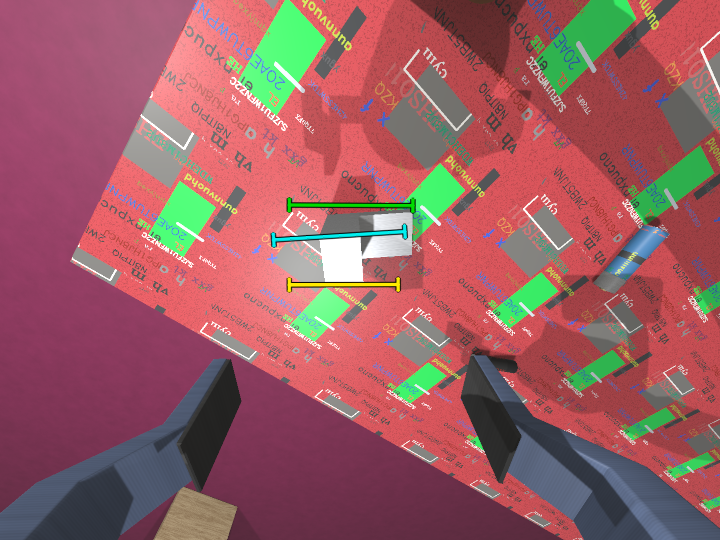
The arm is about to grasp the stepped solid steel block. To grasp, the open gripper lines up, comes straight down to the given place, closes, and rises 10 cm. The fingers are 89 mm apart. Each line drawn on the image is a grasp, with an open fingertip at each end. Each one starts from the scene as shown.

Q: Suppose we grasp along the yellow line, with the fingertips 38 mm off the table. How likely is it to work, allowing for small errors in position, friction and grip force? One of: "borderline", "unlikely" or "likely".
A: unlikely

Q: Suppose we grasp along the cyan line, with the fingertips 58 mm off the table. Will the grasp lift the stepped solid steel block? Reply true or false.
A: true

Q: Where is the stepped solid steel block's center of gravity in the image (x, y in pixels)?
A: (355, 242)
